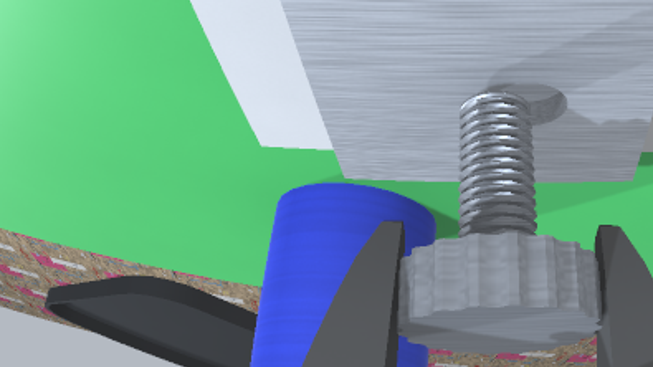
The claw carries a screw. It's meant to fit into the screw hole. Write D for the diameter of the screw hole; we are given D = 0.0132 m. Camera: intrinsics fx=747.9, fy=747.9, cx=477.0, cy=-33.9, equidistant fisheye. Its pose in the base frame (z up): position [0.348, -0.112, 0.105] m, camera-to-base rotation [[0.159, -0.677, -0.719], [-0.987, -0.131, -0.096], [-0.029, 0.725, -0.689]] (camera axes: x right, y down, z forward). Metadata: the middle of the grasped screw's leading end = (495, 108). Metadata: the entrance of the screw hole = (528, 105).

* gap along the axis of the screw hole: 2 mm
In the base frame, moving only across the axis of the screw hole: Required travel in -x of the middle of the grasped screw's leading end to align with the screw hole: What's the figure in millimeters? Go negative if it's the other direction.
+2
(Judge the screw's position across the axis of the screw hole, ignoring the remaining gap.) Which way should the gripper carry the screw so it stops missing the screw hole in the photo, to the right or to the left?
It should carry it to the right.
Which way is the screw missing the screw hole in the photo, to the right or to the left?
It's missing it to the left.
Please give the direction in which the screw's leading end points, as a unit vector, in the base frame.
[0.02, 0.04, -1.00]
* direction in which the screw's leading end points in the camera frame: [-0.01, -0.74, 0.67]
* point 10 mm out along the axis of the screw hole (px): (529, 157)
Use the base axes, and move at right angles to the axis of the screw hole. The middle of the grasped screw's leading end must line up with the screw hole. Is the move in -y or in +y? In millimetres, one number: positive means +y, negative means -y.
-6
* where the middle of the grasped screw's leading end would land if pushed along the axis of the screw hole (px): (495, 96)
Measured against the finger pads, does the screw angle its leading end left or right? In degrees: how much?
left, 2°
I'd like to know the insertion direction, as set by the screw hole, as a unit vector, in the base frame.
[0.00, 0.00, -1.00]
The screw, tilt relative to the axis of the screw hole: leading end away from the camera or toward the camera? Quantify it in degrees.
toward, 1°
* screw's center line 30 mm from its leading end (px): (499, 283)
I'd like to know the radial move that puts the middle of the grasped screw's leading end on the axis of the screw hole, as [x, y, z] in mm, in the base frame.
[-1.6, -6.0, 0.0]
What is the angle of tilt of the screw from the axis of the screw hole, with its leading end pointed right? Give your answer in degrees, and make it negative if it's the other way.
-2
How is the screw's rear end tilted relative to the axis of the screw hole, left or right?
right
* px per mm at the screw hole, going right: 5.9
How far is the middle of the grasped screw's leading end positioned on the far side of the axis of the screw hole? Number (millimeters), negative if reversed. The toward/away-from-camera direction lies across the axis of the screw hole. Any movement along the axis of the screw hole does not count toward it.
-3
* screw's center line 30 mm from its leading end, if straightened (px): (491, 282)
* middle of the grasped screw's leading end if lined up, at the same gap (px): (528, 117)
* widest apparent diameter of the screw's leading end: 70 px
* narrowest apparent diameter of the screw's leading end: 36 px
